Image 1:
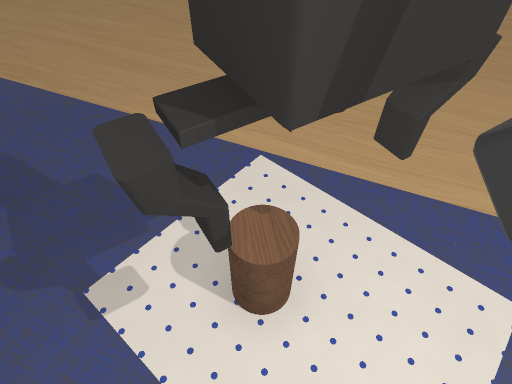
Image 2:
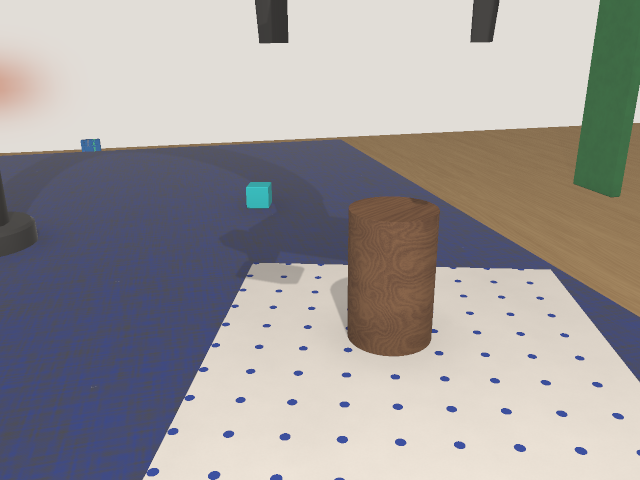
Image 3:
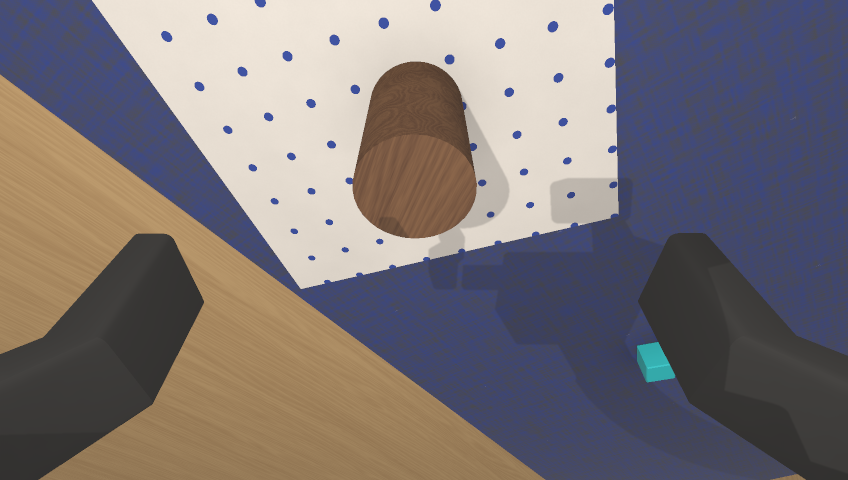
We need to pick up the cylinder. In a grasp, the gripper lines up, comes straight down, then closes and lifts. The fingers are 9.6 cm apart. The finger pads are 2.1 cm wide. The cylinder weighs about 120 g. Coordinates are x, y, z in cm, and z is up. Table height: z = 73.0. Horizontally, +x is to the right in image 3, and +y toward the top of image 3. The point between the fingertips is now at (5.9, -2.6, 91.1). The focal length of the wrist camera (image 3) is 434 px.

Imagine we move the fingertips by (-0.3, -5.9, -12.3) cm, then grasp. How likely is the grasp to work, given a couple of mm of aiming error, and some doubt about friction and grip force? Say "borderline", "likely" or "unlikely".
likely
